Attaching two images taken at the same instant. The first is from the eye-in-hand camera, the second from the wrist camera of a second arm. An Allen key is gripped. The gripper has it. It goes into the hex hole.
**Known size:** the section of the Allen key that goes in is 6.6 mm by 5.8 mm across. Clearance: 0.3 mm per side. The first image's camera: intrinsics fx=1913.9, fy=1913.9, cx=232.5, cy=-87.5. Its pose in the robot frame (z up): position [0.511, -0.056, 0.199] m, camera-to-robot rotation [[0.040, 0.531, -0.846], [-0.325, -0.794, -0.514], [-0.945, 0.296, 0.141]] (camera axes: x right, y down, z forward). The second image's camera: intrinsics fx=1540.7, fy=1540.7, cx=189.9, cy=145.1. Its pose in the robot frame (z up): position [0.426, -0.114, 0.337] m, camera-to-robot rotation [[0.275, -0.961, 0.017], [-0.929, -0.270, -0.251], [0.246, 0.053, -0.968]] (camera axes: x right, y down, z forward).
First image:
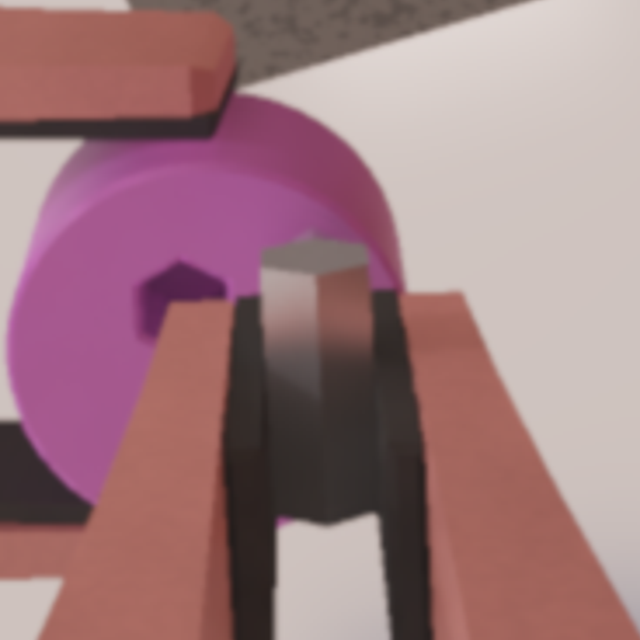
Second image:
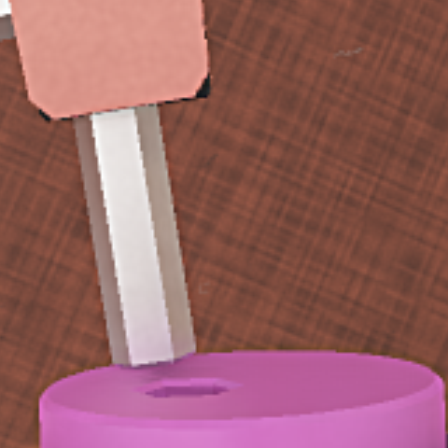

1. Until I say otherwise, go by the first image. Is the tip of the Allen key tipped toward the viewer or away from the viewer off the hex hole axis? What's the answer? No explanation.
away
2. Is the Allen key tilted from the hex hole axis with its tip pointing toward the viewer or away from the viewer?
away
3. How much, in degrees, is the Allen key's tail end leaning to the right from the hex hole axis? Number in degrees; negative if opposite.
-1
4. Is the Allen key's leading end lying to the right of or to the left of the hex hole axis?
right
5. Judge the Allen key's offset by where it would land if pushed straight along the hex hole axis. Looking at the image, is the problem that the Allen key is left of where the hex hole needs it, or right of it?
It's right of it.
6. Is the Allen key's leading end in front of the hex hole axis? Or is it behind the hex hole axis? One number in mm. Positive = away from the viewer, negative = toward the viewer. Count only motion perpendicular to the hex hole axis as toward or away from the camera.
-3.5
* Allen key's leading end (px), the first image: (314, 271)
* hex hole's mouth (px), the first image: (183, 309)
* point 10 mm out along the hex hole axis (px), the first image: (177, 376)
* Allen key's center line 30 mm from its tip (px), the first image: (323, 442)
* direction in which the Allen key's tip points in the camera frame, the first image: [0.03, -0.13, 0.99]
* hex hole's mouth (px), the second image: (187, 387)
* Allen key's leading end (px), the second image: (155, 361)
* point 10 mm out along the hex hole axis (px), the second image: (180, 249)
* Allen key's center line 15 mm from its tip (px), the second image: (124, 172)
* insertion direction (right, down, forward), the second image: [0.05, 1.00, 0.02]
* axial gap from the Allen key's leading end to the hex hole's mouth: 0.5 mm
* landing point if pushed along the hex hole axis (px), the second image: (155, 367)
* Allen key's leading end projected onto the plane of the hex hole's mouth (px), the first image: (314, 268)
